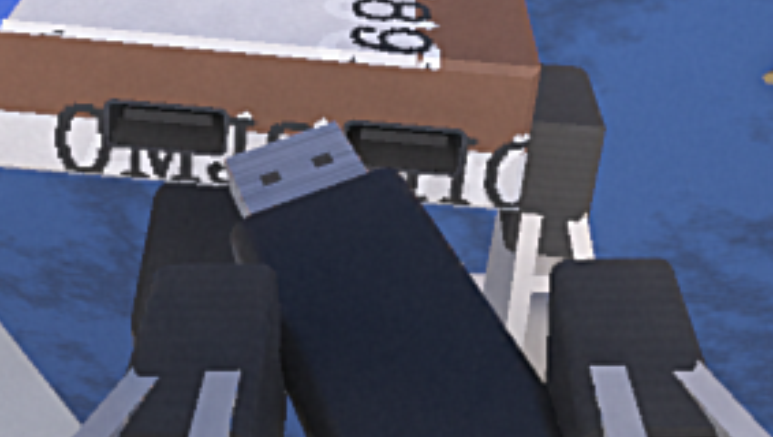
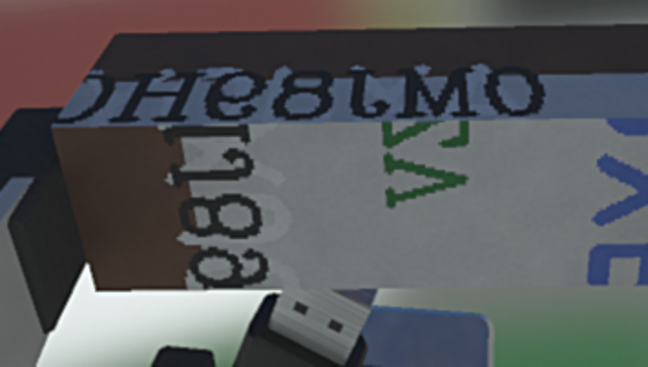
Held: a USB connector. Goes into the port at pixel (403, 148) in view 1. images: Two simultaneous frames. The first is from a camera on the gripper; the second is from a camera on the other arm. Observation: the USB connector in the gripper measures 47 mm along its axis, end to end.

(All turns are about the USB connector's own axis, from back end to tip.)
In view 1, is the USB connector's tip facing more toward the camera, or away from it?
Away
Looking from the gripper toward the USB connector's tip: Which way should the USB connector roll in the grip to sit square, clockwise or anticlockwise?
Clockwise
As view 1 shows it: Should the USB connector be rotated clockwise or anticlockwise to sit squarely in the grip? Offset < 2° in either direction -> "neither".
Clockwise
